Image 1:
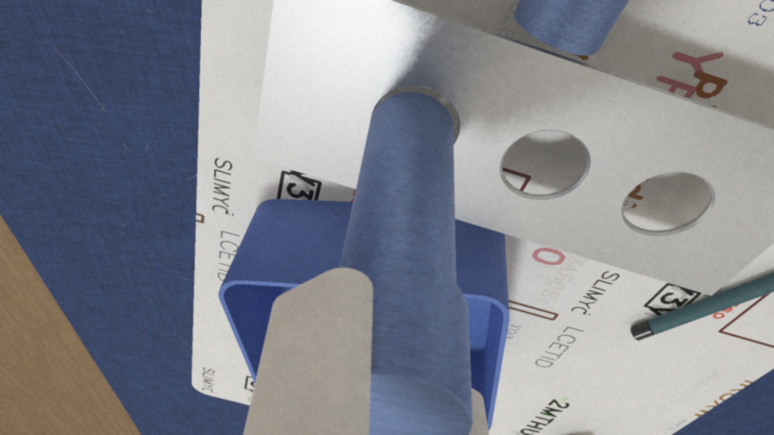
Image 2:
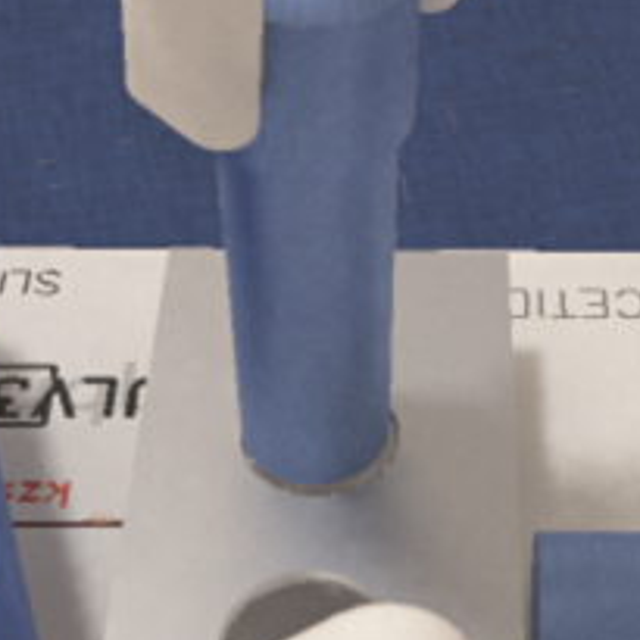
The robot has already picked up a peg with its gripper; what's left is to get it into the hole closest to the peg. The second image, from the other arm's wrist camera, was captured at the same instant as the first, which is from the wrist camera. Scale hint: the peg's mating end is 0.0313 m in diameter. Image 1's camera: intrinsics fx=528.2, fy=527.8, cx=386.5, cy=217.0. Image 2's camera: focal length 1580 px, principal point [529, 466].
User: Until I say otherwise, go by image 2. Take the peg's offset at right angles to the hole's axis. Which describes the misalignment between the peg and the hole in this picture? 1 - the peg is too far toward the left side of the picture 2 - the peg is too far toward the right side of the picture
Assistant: 1
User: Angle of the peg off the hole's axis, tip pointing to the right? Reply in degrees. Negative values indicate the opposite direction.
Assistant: -2
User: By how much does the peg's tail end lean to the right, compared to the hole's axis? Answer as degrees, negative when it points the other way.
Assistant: 2
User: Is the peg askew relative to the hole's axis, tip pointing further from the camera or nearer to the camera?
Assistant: further
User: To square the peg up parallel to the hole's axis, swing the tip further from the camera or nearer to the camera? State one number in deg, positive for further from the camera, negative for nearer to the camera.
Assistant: -2
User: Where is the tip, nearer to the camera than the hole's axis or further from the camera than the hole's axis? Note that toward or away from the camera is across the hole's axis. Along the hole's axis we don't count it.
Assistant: further
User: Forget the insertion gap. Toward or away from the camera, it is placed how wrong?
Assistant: Too far away from the camera
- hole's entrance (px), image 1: [415, 125]
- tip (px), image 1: [411, 130]
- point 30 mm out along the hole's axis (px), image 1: [407, 175]
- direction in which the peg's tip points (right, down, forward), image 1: [0.09, -0.66, 0.75]
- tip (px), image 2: [315, 426]
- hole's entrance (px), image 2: [320, 435]
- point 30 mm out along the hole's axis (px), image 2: [312, 335]
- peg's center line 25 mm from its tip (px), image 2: [313, 346]
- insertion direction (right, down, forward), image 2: [-0.05, 0.64, 0.76]
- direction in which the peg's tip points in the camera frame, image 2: [-0.09, 0.62, 0.78]
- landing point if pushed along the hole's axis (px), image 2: [316, 432]
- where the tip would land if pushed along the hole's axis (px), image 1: [411, 127]
